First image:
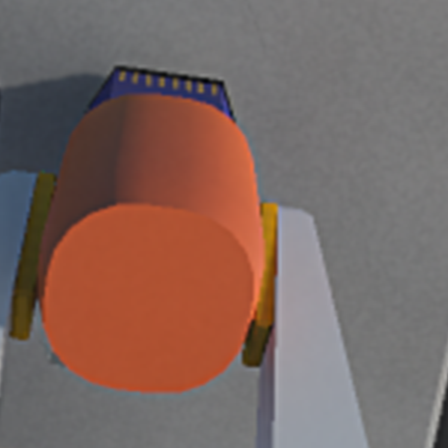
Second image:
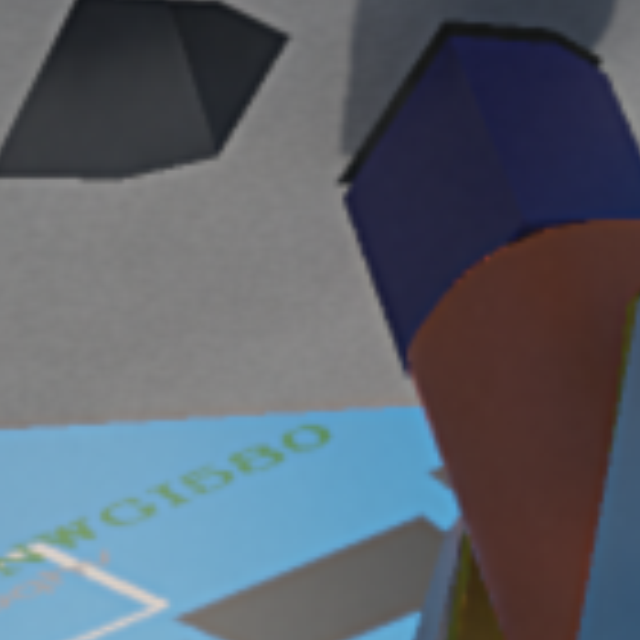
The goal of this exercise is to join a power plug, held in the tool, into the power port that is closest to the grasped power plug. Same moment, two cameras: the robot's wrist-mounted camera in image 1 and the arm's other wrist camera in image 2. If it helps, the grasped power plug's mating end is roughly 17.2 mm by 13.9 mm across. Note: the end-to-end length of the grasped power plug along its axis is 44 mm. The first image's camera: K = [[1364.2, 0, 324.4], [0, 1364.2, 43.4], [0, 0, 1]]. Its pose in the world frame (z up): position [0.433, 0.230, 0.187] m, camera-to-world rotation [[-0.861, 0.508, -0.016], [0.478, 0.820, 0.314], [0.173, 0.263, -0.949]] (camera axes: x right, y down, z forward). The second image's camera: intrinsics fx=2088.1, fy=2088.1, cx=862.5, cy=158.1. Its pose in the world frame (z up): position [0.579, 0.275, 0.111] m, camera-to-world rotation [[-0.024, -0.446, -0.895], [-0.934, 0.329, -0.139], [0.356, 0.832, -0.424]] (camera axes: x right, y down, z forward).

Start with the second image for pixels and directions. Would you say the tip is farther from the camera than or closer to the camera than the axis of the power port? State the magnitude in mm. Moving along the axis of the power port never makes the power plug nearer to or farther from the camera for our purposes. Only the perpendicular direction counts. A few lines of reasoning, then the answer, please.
The second image: tip at (482, 121), power port at (478, 110)
The first image: tip at (159, 135), power port at (160, 131)
Let g be the gap along the axis, d the offset away from the second image's camera, and s the offset to the right in the second image
s ≈ 0.0 mm
In the second image it looks 0.8 mm out along the axis: 0.83 g + 0.55 d = 0.8
In the first image it looks -0.1 mm across the axis (right is positive): 0.83 d - 0.56 s = -0.1
Solving: g = 1.0 mm, d = -0.1 mm
So: closer, 0.1 mm
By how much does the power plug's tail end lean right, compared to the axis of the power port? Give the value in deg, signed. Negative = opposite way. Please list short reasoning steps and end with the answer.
Tip at (482, 121)
20 mm back along its center line: (579, 362)
If it were straight, that would be at (579, 362)
The difference has a component of 0.4 px right
At about 15.71 px/mm, that's 0.4 / 15.71 = 0.0 mm
Its tail end leans asin(0.0 / 20) = 0° that way
So: 0
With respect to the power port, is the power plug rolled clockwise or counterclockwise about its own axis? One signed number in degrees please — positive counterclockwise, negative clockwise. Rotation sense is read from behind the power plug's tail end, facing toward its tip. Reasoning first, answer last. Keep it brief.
Across its tip, its midline runs from (392, 117) to (565, 125)
Matched to the power port, that would run from (392, 117) to (565, 125)
So it's rolled about 0°
So: 0
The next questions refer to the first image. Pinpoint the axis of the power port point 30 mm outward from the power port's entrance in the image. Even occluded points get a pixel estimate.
(154, 231)
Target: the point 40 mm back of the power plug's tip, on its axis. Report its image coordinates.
(150, 281)
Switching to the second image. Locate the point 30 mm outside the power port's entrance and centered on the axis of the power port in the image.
(628, 482)
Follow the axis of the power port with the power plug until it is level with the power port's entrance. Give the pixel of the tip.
(477, 109)
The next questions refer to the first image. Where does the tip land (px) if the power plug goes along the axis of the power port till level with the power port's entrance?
(159, 132)
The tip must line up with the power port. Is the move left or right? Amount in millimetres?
right, 0.1 mm
